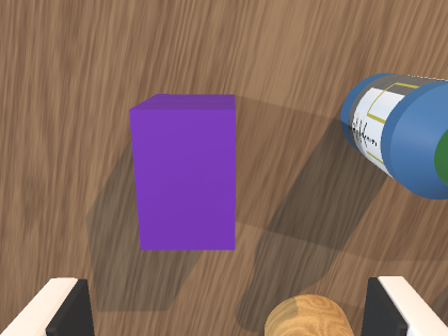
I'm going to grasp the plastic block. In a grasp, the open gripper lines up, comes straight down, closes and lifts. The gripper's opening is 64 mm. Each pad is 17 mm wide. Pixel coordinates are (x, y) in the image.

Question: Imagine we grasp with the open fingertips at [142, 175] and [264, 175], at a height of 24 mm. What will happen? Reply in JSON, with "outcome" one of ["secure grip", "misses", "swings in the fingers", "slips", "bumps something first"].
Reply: {"outcome": "secure grip"}
